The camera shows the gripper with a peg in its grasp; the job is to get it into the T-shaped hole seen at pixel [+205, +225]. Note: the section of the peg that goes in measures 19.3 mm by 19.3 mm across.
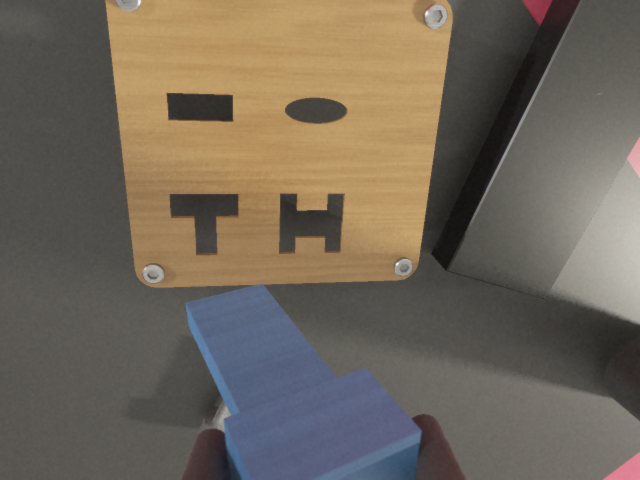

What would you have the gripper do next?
Tilt the peg's tail end 19 deg left, pivoting on its leading end. Roll it 3 deg clockwise, as seen from its tail end. Shift the peg 8.0 mm left and 12.4 mm towards the camera. Then push it straight in.
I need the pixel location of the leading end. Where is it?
(228, 325)
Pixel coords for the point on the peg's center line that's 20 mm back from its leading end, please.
(256, 373)
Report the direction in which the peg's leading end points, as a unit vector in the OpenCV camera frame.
[-0.46, -0.41, 0.79]
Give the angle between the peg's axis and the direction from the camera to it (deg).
38
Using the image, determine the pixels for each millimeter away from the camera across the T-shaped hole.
3.1
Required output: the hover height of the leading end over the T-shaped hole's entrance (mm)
35.9
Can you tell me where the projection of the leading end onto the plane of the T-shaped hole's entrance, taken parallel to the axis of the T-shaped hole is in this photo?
(229, 263)
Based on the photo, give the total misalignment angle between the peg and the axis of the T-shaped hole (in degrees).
19
